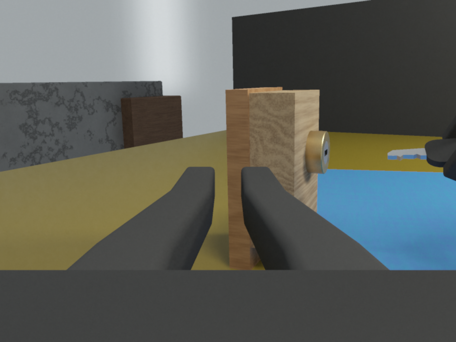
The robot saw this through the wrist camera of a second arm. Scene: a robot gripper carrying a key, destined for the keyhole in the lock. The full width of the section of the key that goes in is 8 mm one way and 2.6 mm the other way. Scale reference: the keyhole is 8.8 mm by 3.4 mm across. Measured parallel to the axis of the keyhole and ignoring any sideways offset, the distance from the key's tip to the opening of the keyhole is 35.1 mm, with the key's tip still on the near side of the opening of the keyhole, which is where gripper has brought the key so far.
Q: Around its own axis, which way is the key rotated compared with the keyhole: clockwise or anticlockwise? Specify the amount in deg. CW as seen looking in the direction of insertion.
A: Unclear from this view: probably between 6 degrees anticlockwise and 39 degrees anticlockwise. A closer look or another angle would help.
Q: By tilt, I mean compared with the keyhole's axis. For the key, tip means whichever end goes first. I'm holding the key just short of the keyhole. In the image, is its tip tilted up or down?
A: Down
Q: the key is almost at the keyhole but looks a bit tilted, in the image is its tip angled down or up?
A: its tip is angled down.
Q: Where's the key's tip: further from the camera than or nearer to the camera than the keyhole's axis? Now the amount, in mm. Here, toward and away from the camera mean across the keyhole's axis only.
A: Hard to tell from this view: probably between 4.0 mm nearer and 9.0 mm further. I'd look again from closer, or from another side.
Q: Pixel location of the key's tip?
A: x=387, y=156
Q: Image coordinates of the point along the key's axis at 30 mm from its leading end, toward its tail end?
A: x=445, y=152
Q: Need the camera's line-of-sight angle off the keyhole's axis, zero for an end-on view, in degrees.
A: 79 degrees
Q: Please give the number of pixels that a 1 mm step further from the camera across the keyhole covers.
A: 0.3
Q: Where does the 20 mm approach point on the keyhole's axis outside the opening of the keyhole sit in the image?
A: x=360, y=154
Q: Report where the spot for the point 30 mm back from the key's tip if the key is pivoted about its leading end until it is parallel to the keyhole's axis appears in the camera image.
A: x=446, y=158
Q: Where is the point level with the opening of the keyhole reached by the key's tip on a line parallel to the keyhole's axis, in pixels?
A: x=326, y=153
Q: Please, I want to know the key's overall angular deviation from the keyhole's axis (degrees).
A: 8 degrees
